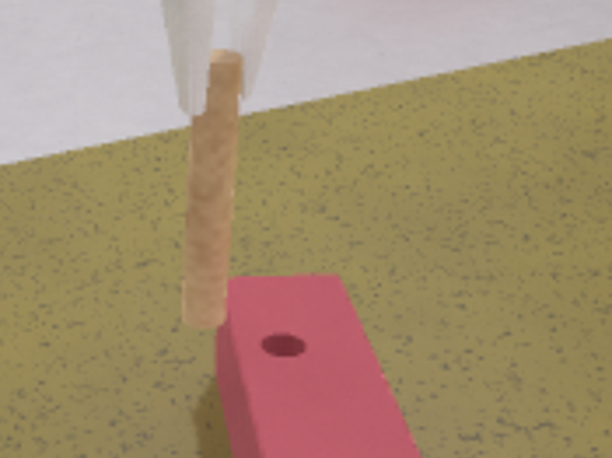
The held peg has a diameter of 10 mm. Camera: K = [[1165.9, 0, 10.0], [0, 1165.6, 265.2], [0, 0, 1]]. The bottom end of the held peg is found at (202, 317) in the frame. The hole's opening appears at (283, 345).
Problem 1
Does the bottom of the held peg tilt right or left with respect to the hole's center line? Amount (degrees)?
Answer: Left, 2.0 deg
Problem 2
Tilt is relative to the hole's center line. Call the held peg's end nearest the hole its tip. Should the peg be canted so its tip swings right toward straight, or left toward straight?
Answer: Right
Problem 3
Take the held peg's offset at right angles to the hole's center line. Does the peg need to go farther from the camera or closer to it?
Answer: Closer to the camera, by 3 mm.
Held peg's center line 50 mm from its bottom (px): (215, 111)
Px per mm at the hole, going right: 4.5
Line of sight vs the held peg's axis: 60.1 deg
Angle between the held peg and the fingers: 0.0 deg
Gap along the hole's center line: 5 mm
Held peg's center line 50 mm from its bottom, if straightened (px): (206, 110)
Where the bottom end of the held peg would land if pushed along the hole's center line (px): (202, 334)
